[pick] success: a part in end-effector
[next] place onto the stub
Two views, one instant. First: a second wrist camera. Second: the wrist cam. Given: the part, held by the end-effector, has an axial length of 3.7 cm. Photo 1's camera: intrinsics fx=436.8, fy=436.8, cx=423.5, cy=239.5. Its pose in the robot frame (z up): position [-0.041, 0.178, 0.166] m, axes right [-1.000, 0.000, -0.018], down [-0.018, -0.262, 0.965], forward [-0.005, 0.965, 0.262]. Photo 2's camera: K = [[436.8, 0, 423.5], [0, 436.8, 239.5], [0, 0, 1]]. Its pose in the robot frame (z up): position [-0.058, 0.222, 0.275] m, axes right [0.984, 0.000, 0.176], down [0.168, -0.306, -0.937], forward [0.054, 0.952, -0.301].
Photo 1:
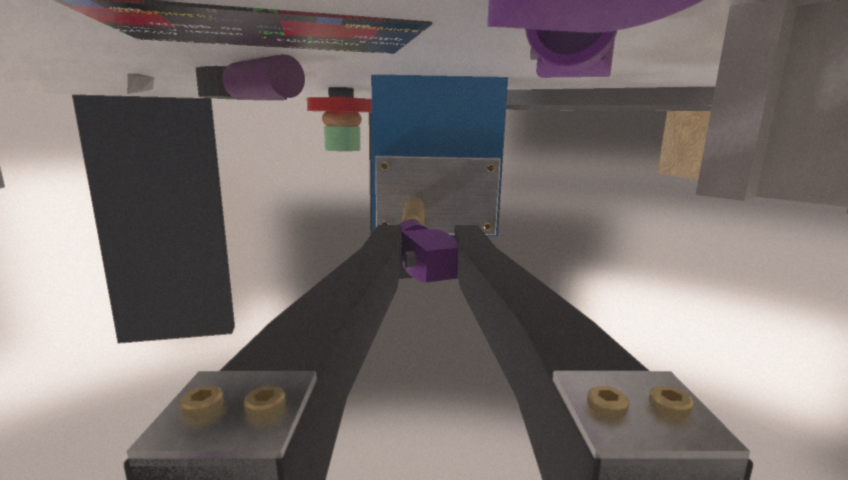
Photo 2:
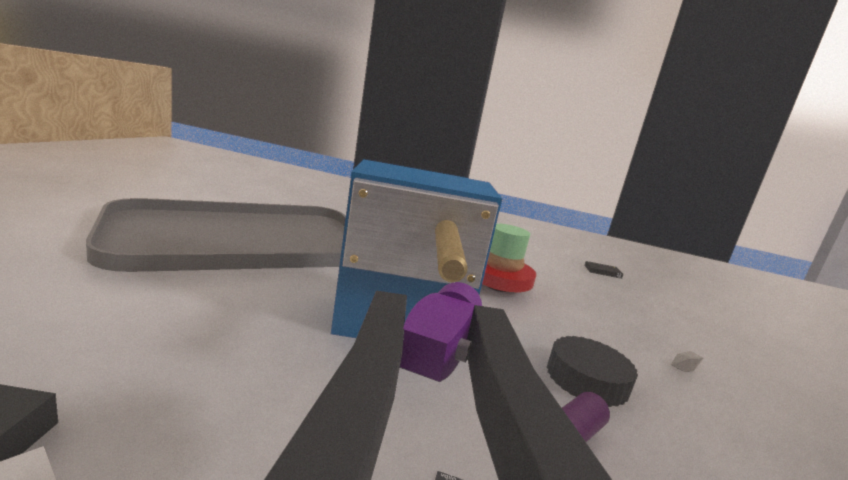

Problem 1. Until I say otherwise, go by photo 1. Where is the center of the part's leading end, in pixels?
[408, 238]
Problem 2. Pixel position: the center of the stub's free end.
[412, 227]
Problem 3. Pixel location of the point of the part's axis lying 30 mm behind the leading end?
[435, 259]
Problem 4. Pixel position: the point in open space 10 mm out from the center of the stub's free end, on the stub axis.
[411, 232]
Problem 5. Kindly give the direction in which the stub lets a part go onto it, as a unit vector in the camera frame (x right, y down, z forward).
[0.00, -0.26, 0.97]
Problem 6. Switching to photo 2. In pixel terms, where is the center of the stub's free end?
[453, 270]
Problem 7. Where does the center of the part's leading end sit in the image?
[459, 303]
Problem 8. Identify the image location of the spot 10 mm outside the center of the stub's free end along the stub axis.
[454, 280]
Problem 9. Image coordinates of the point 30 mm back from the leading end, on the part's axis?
[430, 343]
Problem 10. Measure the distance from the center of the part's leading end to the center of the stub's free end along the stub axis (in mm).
25.6 mm
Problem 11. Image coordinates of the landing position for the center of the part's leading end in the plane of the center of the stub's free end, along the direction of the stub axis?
[454, 274]
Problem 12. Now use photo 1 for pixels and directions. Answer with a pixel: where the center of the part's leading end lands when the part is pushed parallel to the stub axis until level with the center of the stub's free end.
[410, 224]
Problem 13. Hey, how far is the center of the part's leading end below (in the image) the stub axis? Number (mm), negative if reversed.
-1.7
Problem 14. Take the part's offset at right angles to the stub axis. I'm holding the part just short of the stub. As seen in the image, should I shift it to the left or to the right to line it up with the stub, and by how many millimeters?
To the right, 0.9 mm
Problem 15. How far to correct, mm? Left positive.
-0.9 mm
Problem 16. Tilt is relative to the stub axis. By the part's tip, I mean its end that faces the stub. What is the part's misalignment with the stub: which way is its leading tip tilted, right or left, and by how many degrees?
Left, 20 degrees
